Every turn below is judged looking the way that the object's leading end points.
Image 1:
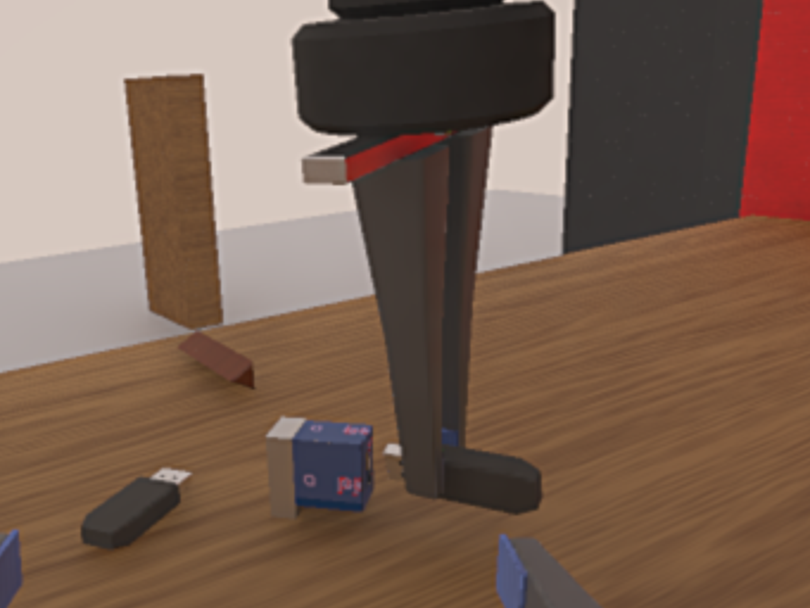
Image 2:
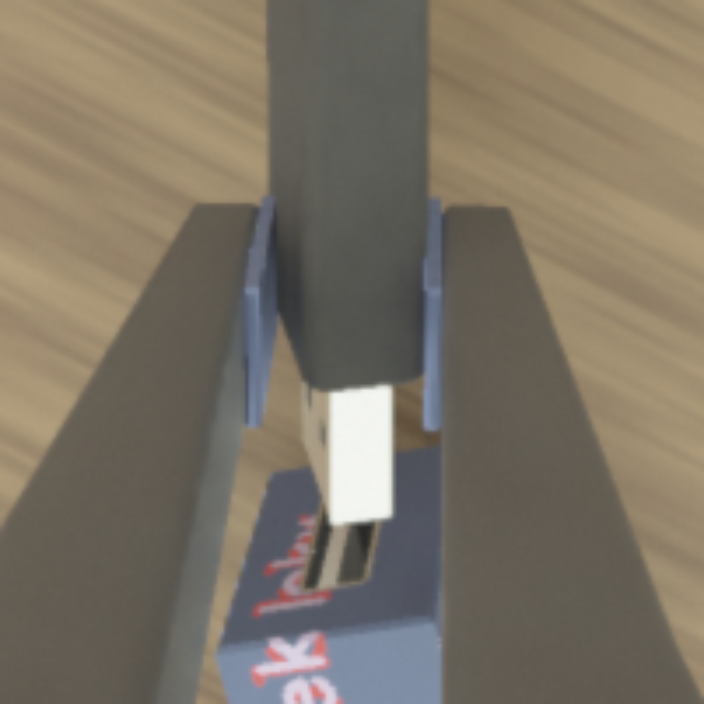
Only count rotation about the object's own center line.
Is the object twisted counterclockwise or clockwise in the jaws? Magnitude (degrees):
Counterclockwise, 13.9 deg
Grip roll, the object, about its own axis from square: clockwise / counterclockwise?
Counterclockwise
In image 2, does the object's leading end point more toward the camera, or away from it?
Away
